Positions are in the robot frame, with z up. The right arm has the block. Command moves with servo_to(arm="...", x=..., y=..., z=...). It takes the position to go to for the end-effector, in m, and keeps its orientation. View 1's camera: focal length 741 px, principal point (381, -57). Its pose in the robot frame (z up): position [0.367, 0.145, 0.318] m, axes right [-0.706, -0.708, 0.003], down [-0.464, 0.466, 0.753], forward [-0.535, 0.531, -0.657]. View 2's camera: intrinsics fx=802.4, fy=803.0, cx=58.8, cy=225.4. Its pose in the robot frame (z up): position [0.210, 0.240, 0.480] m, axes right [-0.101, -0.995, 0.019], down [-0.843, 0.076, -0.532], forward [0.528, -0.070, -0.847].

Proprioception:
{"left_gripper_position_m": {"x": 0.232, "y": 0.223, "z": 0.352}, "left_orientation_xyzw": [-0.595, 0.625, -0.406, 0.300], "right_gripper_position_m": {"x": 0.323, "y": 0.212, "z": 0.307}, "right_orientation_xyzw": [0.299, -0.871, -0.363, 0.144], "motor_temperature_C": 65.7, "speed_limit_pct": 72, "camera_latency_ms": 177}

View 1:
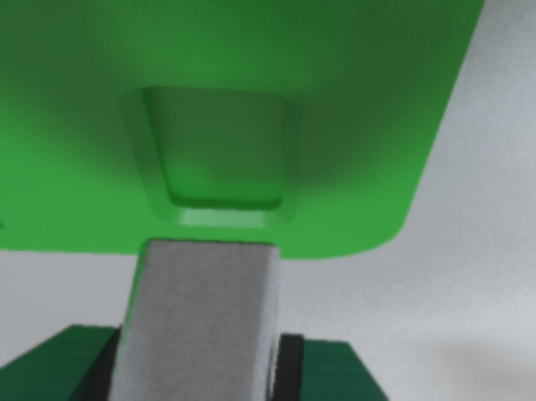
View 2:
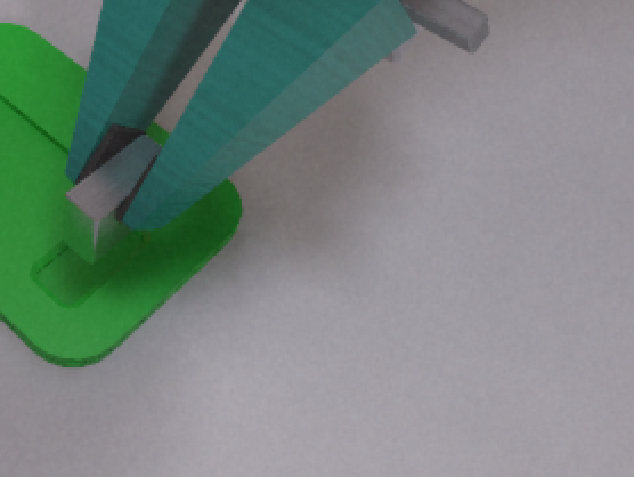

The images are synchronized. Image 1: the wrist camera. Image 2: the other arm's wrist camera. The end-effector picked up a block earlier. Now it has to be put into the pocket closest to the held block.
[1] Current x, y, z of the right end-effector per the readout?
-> {"x": 0.323, "y": 0.212, "z": 0.307}
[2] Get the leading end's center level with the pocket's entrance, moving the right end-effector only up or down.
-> servo_to(arm="right", x=0.323, y=0.212, z=0.292)
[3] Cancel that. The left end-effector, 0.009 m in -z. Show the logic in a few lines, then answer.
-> Now at {"x": 0.232, "y": 0.223, "z": 0.352}
Move by {"x": 0.000, "y": 0.000, "z": -0.009}
x: 0.232 + 0.000 = 0.232
y: 0.223 + 0.000 = 0.223
z: 0.352 - 0.009 = 0.343
Final answer: servo_to(arm="left", x=0.232, y=0.223, z=0.343)
